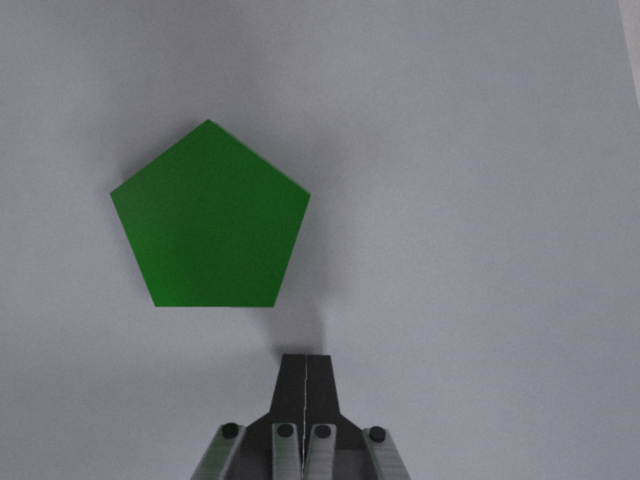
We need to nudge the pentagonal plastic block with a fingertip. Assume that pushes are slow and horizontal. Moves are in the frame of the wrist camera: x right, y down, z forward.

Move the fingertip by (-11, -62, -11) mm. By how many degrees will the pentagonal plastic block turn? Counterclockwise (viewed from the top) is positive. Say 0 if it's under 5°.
39

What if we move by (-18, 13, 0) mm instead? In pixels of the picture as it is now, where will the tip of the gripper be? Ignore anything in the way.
(259, 408)
